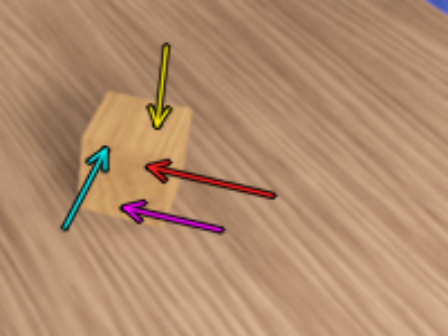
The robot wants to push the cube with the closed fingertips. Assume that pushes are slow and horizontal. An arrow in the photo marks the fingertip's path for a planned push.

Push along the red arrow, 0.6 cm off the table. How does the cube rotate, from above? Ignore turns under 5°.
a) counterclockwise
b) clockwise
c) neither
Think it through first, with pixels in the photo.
The push goes from [273, 195] to [149, 167].
In the photo, it goes mostly left.
The center of mass is at [134, 158]. Projected to the push's height, it's at [132, 177].
The push's line passes above the center of mass.
Pushing left, above the center of mass, turns it counterclockwise.
Answer: a
